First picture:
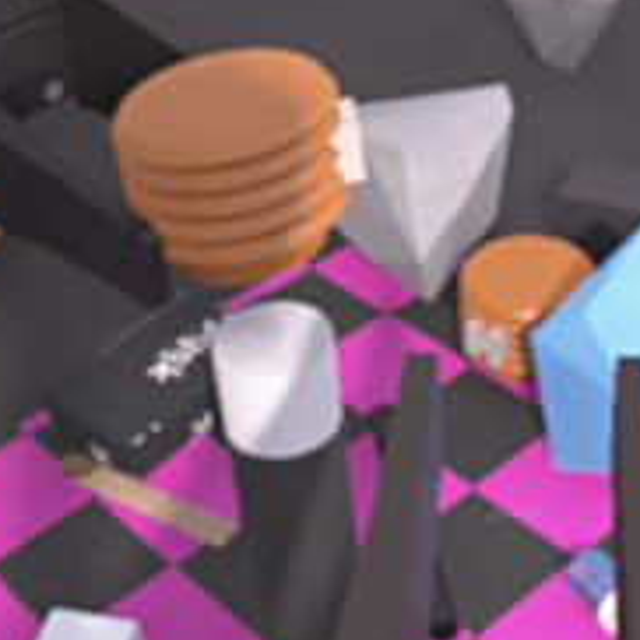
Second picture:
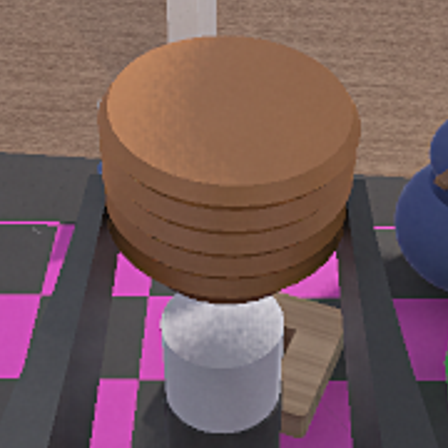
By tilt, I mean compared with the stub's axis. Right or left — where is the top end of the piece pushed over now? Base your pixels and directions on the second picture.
It is pushed over to the right.

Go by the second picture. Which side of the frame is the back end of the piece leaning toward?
Right

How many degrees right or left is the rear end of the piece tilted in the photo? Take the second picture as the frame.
2° right.

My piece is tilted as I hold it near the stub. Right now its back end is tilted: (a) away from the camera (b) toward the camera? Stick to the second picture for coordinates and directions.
b

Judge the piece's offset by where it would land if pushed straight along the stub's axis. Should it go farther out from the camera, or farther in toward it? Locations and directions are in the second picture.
Farther out from the camera, 2.2 mm.

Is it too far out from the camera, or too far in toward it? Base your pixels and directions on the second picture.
Too far in toward the camera, 2.2 mm.

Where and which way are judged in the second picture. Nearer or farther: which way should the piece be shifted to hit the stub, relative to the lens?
Farther
